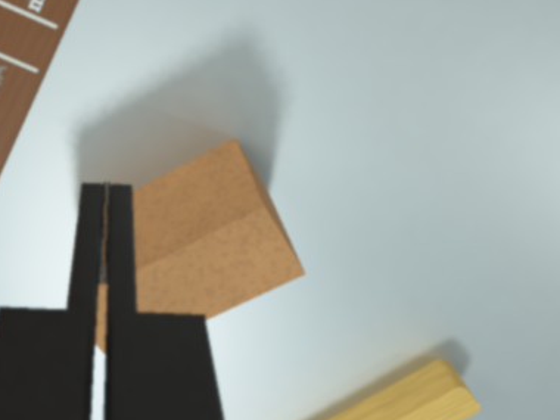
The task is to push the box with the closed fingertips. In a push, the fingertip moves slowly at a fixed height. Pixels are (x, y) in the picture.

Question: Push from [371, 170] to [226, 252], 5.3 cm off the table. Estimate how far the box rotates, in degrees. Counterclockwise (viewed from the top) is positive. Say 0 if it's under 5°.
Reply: 0
